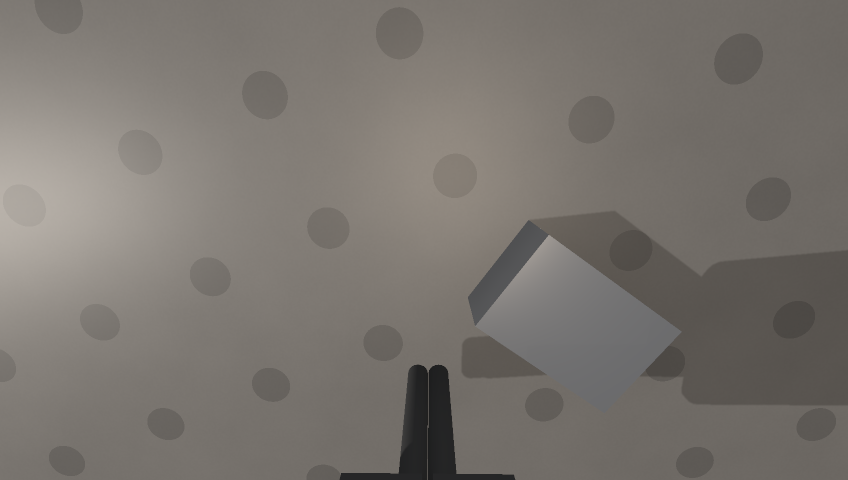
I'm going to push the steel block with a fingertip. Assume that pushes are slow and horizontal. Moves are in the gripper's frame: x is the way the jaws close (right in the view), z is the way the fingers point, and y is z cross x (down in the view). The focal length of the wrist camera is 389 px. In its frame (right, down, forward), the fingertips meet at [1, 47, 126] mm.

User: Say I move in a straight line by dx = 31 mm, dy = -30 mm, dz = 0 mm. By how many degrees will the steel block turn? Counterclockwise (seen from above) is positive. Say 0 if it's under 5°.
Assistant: -36

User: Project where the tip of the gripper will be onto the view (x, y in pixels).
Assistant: [530, 298]

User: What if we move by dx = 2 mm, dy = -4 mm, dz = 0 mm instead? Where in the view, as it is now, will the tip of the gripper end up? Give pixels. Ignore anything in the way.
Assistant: [435, 374]

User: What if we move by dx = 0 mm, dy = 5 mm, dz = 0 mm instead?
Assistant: [429, 398]
